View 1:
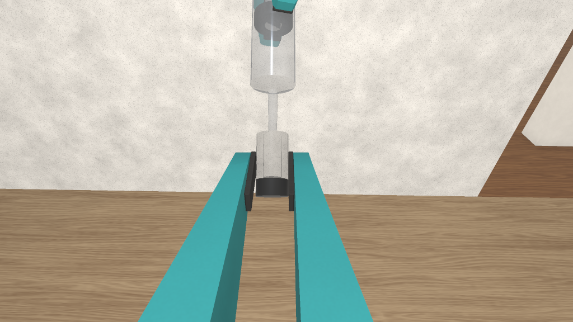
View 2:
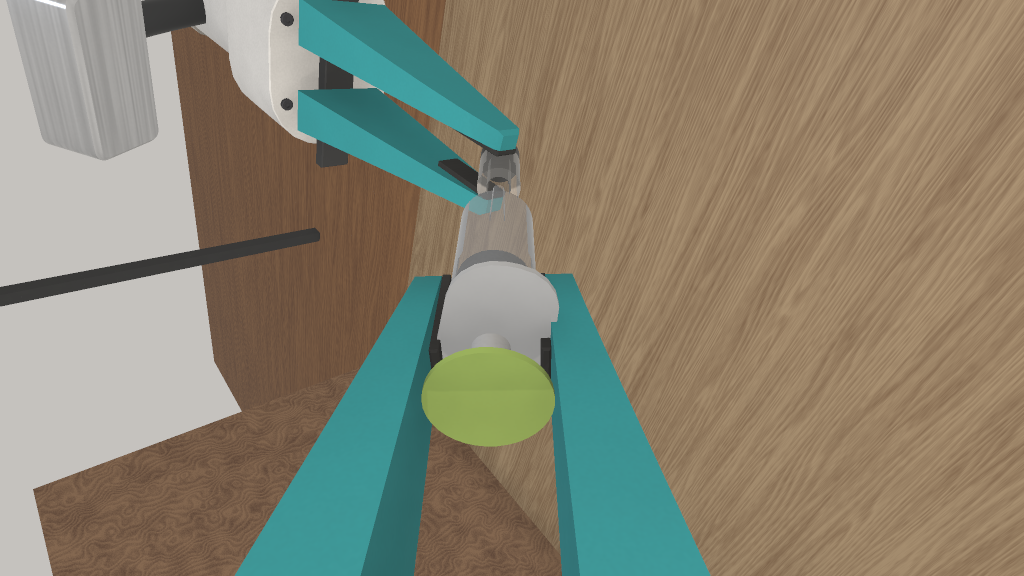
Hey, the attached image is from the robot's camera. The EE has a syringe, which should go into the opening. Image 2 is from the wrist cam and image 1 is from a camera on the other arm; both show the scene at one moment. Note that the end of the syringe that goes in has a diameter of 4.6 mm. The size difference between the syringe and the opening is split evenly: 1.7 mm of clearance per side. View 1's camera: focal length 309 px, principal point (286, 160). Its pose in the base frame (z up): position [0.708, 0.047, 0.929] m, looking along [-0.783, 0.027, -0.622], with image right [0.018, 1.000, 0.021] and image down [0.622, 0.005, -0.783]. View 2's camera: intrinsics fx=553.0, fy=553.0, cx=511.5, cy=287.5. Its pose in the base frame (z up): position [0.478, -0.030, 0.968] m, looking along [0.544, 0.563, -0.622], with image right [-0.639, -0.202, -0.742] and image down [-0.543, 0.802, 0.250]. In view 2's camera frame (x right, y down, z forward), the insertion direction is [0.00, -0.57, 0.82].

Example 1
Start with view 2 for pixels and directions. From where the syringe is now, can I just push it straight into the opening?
Yes. It's lined up and straight, so guide it straight in.
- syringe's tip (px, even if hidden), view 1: (272, 131)
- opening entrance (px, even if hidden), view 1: (272, 134)
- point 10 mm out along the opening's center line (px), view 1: (272, 113)
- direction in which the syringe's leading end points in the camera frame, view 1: [0.00, 0.98, -0.19]
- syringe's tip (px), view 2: (498, 190)
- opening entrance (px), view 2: (498, 188)
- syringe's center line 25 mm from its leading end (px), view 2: (496, 228)
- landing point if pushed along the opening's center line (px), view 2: (498, 188)
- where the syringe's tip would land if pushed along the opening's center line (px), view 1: (272, 134)

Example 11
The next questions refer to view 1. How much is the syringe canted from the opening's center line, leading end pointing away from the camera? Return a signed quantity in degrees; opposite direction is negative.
0

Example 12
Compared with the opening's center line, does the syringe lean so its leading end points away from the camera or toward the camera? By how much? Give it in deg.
0°
